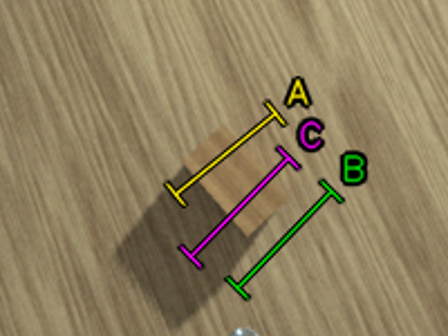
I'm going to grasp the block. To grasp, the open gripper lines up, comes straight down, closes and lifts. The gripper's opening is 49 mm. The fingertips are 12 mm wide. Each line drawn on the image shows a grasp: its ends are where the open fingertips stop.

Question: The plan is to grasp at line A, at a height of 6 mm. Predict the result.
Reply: It's held firmly, and lifts cleanly.
